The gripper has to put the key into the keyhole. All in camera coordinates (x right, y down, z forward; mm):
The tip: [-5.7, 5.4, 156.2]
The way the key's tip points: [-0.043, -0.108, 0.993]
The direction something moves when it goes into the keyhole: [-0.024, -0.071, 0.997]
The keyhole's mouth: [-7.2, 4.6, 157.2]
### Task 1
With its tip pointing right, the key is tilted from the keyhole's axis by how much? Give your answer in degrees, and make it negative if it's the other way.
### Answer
-1.1
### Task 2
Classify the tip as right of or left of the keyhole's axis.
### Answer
Right
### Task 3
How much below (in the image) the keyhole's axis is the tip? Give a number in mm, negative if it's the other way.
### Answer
0.7
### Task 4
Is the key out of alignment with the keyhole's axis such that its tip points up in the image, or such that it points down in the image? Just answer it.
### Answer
Up
